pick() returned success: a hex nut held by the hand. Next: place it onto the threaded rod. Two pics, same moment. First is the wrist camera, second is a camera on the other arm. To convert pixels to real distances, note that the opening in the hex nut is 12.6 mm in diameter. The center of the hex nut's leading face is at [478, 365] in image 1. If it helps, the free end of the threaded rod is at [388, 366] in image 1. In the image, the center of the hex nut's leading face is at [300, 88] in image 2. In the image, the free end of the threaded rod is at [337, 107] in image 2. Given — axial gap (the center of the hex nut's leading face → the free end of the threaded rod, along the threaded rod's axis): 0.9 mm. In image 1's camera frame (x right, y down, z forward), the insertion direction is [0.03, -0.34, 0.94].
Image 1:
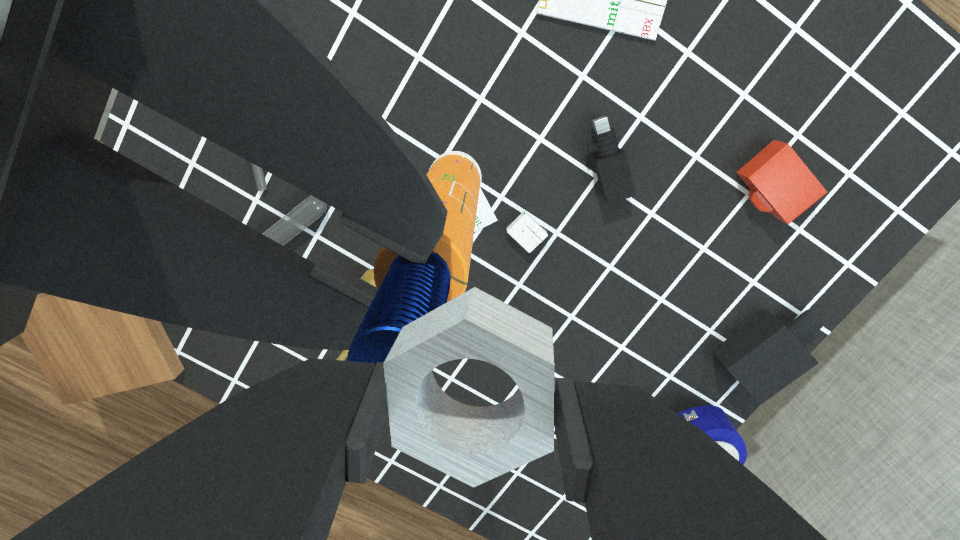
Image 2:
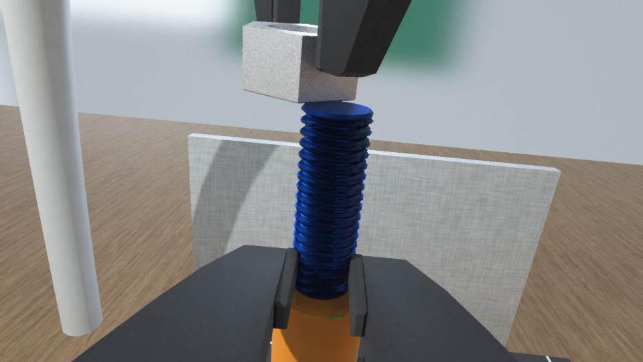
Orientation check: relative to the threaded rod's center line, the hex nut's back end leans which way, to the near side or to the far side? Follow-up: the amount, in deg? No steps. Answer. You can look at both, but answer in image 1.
0°
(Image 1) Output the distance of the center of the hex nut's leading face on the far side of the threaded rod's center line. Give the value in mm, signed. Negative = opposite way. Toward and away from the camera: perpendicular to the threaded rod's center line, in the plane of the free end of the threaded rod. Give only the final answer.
-3.3
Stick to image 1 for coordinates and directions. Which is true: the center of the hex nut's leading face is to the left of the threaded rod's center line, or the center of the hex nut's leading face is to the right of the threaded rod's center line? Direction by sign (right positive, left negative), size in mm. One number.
11.6
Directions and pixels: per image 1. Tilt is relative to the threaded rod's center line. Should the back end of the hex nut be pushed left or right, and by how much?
Right, 4°
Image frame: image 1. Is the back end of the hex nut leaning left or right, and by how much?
Left, 4°
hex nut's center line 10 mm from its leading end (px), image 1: [469, 406]
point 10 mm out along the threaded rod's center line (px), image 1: [373, 409]
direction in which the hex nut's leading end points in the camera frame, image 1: [0.10, -0.32, 0.94]
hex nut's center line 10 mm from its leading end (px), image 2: [304, 30]
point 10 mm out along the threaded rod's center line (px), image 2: [344, 40]
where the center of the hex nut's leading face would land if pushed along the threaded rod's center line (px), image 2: [300, 93]
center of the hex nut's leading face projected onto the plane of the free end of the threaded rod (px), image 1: [478, 361]
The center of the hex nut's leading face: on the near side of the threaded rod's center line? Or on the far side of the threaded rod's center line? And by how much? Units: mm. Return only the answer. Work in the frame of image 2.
far side, 10.1 mm
